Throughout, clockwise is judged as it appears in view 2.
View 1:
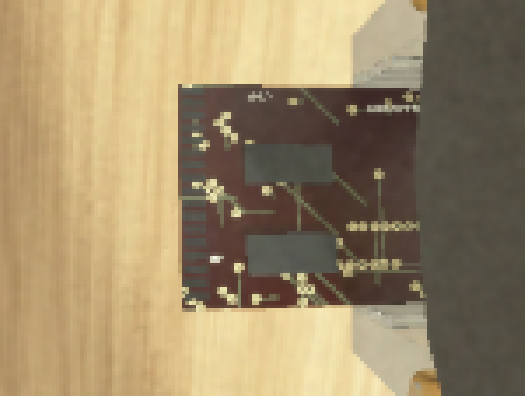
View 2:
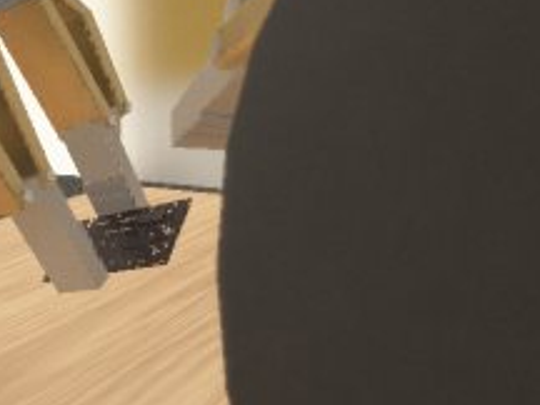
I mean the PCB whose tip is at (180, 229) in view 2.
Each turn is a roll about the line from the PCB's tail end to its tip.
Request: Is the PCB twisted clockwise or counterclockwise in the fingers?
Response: Counterclockwise
